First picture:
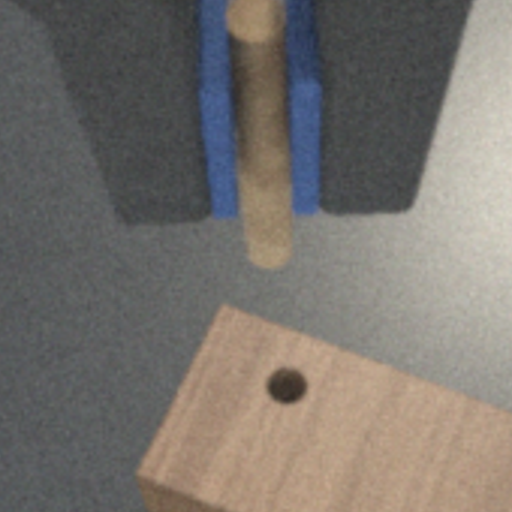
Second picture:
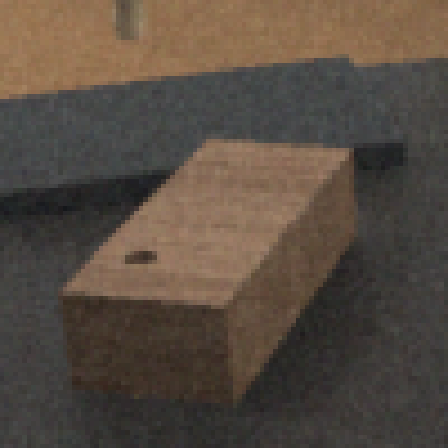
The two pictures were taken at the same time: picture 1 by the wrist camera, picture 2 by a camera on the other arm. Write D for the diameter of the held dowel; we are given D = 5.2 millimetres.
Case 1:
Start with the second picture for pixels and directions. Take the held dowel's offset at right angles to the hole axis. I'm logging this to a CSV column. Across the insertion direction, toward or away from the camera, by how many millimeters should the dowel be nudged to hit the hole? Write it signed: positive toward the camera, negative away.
-1.6
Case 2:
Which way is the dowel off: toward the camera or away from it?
Toward the camera, 1.6 mm.
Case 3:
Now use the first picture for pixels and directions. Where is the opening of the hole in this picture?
(286, 385)
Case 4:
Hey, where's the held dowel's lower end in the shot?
(269, 248)
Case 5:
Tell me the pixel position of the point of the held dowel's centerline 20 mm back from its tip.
(263, 138)
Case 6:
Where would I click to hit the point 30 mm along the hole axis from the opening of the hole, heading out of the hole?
(284, 276)
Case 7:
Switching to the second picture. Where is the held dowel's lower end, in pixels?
(130, 35)
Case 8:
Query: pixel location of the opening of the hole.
(140, 257)
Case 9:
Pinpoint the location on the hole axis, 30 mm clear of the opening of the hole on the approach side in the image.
(123, 88)
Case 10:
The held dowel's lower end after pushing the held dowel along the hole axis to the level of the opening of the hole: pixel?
(151, 259)
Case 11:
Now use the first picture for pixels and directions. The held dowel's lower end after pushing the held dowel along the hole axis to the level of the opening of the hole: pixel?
(276, 397)
